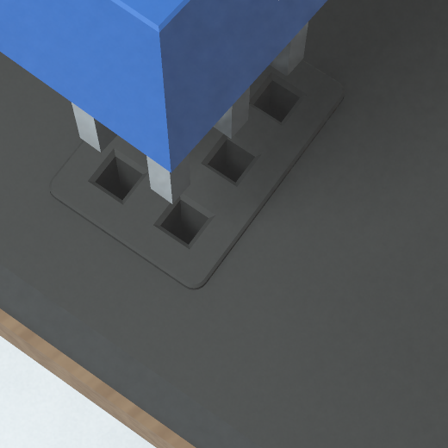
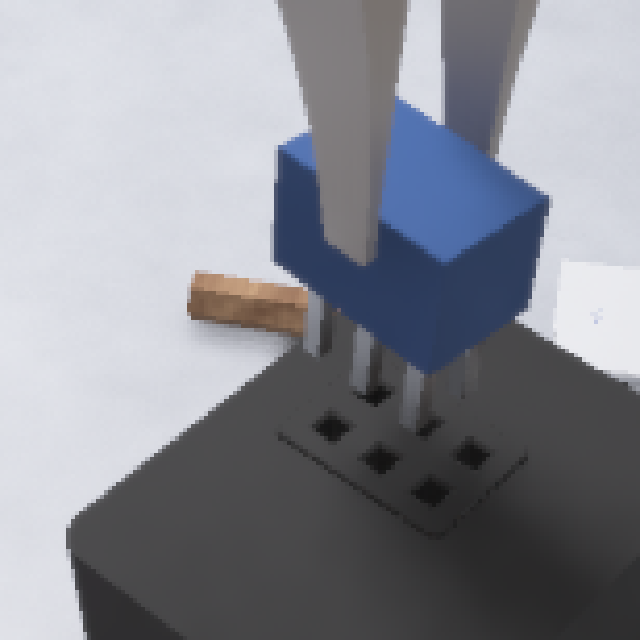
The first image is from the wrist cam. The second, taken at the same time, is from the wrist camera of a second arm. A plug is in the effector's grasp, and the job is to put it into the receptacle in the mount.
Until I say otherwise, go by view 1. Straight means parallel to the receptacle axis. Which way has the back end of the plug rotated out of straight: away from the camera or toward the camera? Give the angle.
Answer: Away from the camera, 4.3°

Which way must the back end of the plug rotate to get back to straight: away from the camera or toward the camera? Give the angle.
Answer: Toward the camera, 4.3°

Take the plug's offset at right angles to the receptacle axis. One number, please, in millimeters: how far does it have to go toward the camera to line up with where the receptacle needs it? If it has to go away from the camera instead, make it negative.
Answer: -2.8 mm

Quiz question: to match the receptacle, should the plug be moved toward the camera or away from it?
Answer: Away from it

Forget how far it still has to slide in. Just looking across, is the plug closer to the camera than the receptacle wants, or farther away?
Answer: closer

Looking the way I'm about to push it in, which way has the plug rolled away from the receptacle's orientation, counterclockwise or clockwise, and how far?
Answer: Clockwise, 3.3°.

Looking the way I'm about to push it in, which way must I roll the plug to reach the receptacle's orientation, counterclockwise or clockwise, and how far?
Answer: Counterclockwise, 3.3°.

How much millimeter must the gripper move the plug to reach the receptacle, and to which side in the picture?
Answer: 0.8 mm to the right

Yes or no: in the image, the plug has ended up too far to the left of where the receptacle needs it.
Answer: Yes
